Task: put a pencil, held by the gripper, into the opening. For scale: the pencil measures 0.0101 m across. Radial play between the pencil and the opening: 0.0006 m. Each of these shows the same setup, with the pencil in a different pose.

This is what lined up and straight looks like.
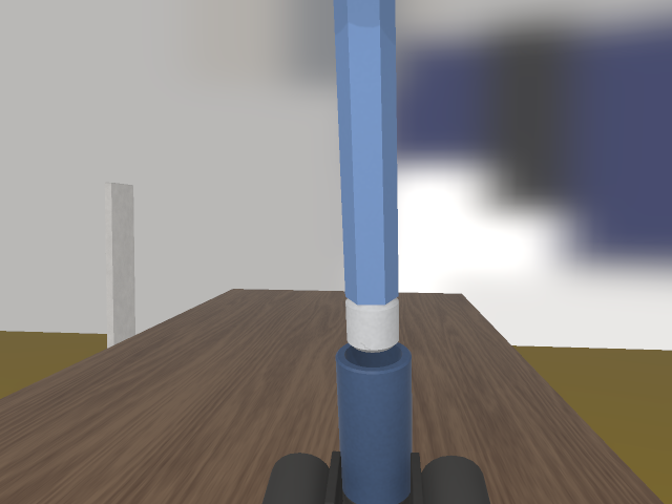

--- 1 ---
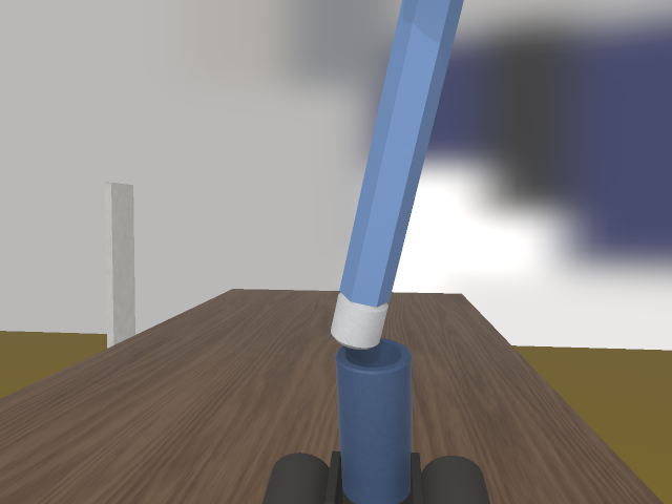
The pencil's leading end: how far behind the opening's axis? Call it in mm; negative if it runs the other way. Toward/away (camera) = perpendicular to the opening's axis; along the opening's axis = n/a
4.1
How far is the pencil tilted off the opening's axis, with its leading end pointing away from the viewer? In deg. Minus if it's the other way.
1
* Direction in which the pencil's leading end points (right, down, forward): [-0.20, 0.93, 0.30]

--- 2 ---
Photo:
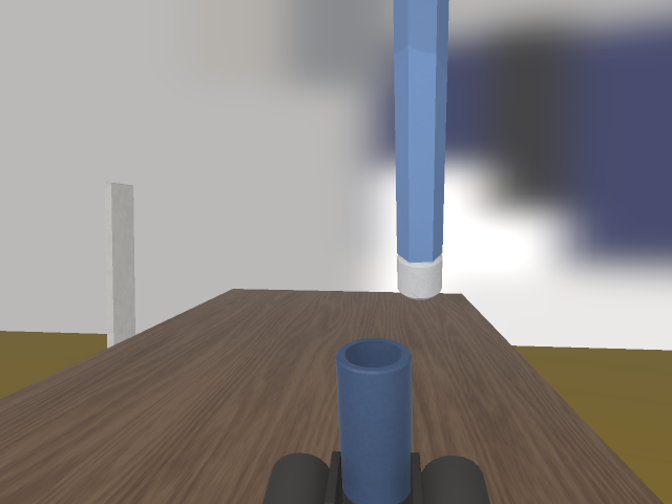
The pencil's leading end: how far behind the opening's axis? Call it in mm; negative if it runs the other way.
22.8
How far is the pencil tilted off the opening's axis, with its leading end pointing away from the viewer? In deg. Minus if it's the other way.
10
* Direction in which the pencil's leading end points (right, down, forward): [0.06, 0.90, 0.44]

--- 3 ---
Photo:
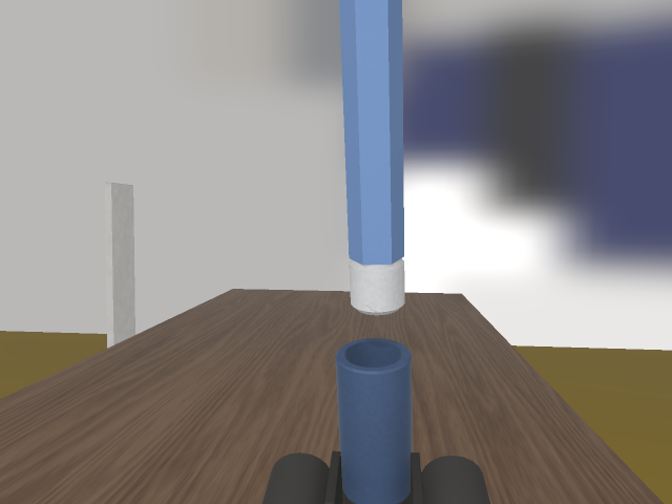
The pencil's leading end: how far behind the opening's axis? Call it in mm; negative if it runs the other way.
-1.5
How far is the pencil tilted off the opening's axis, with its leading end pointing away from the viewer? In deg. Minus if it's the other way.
0
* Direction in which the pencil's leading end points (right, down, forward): [0.04, 0.96, 0.28]
